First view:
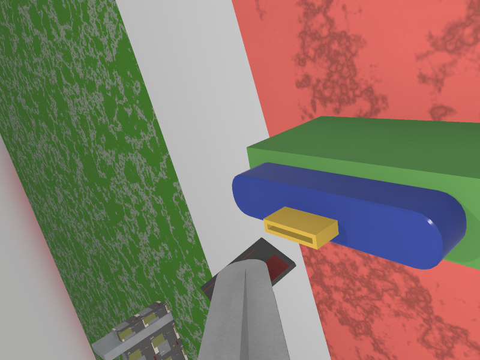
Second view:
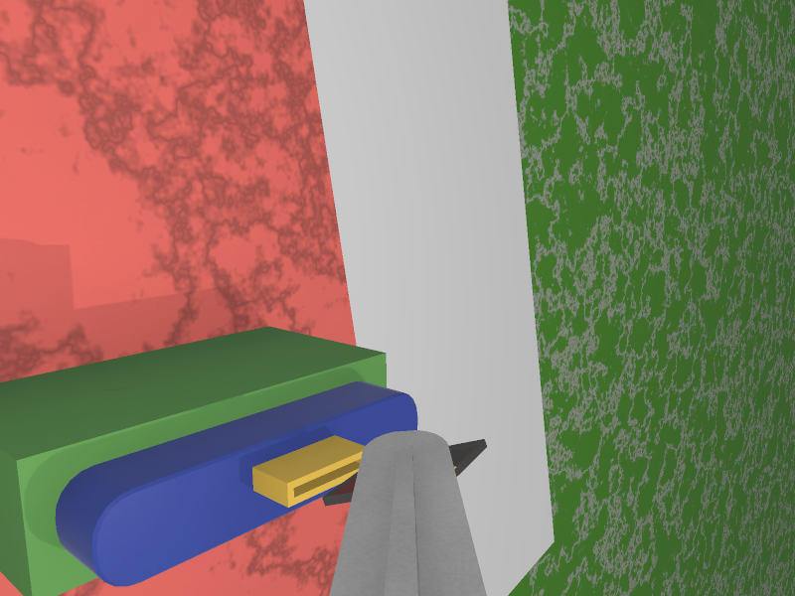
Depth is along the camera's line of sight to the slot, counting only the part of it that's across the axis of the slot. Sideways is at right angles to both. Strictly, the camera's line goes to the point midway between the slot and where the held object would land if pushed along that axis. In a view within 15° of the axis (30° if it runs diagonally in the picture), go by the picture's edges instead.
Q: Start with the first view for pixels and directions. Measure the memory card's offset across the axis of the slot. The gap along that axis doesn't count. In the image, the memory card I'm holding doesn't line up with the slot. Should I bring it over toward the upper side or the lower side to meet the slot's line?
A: upper
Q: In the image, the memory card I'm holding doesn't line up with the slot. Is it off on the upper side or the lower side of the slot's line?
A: lower
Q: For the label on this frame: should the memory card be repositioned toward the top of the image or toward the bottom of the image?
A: Top
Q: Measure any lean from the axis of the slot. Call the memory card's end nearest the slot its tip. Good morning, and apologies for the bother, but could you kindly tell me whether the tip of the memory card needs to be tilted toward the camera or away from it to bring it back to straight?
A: Away
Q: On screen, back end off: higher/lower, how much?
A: Lower, 7°
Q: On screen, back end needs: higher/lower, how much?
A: Higher, 7°
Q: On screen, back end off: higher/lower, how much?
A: Lower, 7°
